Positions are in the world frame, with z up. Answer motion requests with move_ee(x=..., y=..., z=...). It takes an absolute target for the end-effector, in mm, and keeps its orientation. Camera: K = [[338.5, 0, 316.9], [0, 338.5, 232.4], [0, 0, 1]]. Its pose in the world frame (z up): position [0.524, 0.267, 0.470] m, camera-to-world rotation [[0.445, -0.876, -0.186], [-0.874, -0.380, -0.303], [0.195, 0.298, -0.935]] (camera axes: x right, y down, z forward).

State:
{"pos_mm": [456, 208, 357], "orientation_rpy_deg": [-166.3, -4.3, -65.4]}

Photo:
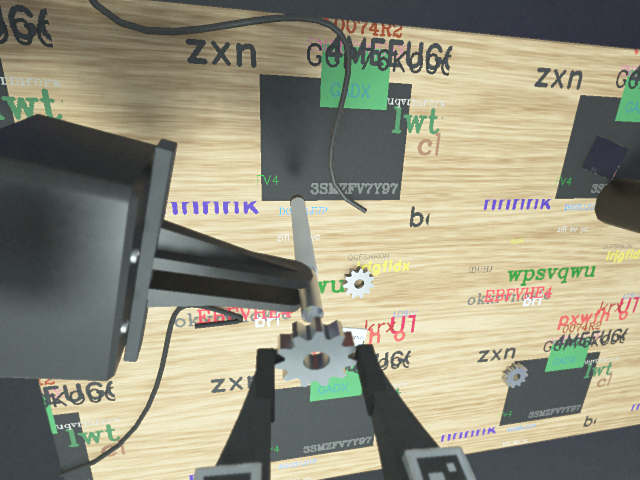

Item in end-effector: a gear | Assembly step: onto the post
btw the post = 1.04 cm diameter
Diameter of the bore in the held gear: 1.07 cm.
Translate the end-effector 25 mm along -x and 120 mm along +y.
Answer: move_ee(x=431, y=328, z=357)
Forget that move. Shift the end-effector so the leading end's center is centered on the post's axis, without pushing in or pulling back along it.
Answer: move_ee(x=458, y=208, z=357)
